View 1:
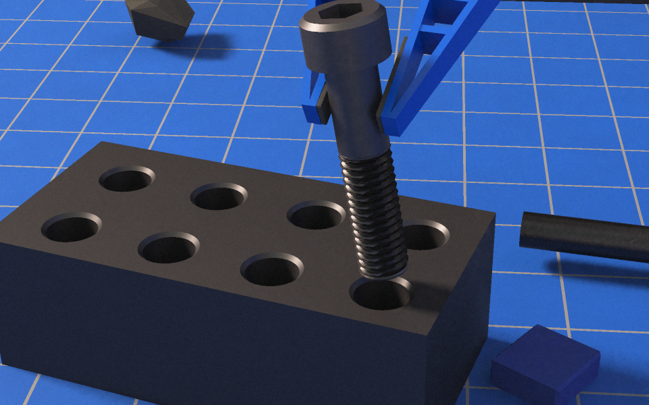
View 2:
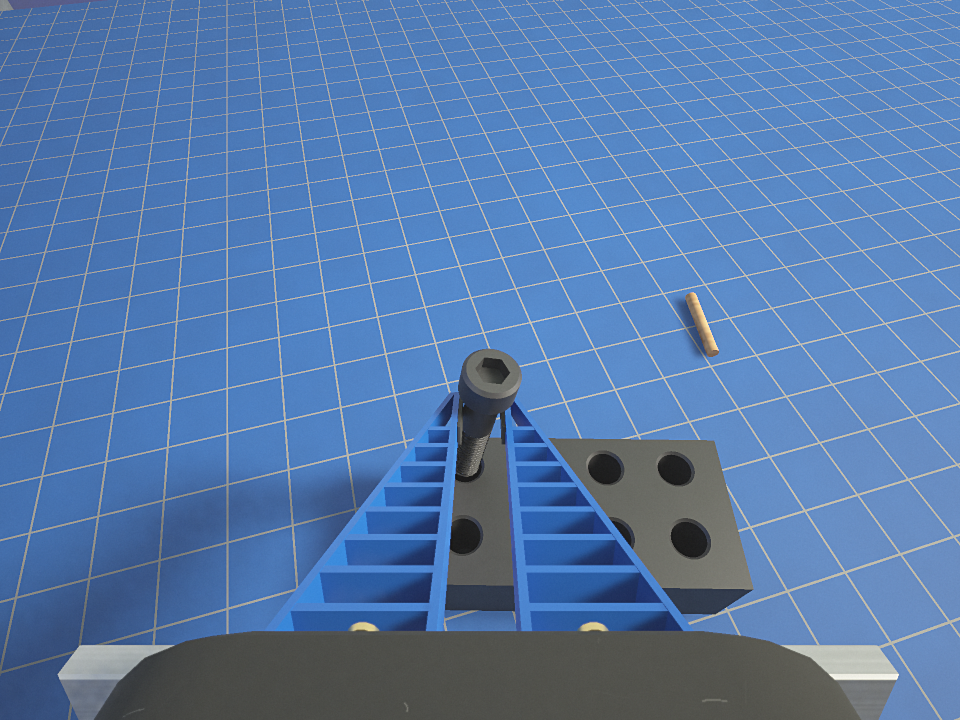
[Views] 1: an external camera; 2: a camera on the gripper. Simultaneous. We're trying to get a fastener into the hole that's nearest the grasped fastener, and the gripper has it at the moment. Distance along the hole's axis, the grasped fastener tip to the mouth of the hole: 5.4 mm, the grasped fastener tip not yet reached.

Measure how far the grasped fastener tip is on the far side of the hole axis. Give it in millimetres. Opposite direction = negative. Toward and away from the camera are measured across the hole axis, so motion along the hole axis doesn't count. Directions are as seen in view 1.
+1.4
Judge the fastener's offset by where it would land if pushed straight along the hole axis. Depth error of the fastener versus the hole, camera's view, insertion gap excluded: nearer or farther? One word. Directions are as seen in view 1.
farther
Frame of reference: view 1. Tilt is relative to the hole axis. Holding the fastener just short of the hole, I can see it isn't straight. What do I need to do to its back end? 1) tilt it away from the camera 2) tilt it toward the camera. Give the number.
2
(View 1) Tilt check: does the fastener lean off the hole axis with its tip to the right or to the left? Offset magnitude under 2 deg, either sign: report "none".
Right
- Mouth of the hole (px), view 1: [381, 291]
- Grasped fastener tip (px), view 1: [384, 268]
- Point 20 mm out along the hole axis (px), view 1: [382, 217]
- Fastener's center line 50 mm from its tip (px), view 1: [350, 68]
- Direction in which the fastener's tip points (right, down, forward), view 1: [0.16, 0.88, 0.44]
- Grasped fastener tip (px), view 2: [464, 463]
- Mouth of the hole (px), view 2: [465, 465]
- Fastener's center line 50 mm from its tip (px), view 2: [485, 393]
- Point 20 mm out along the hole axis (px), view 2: [463, 442]
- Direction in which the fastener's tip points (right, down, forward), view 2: [-0.16, 0.59, 0.79]
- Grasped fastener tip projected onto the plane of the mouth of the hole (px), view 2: [465, 469]
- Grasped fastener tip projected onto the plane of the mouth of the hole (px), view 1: [384, 288]
